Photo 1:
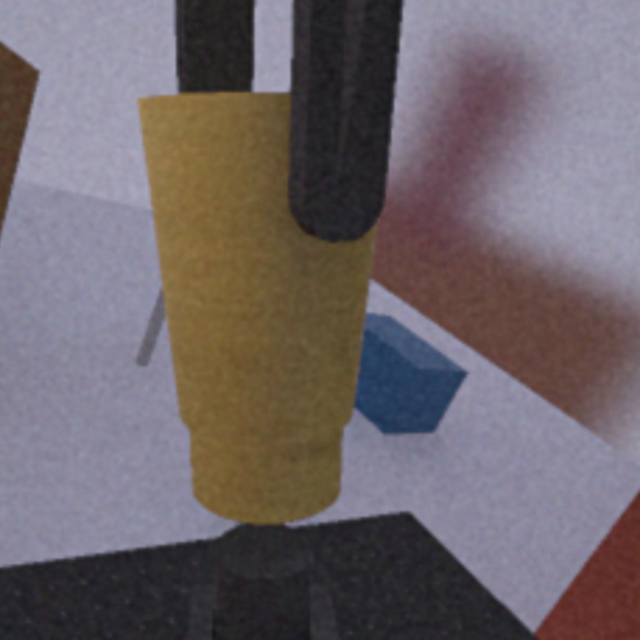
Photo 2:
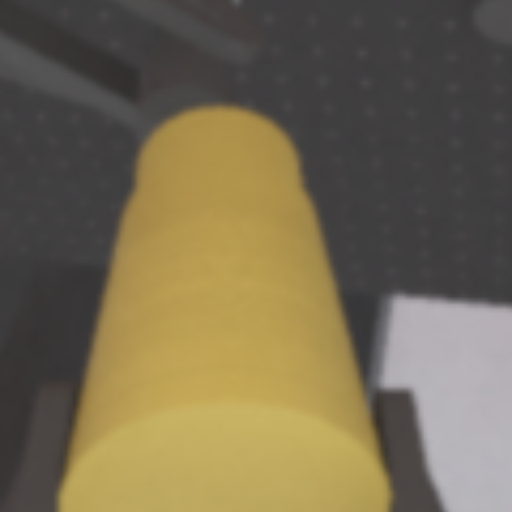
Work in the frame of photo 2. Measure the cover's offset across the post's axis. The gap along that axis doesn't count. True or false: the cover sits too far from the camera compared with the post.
True
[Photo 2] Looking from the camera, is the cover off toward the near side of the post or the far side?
Far side
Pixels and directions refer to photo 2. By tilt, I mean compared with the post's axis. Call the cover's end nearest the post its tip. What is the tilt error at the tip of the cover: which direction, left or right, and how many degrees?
Left, 2°
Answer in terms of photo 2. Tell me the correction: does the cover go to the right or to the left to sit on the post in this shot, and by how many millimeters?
To the left, 6.0 millimeters
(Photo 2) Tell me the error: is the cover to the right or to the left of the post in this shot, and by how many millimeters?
To the right, 6.0 millimeters
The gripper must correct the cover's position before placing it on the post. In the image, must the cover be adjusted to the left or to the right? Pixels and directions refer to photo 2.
To the left
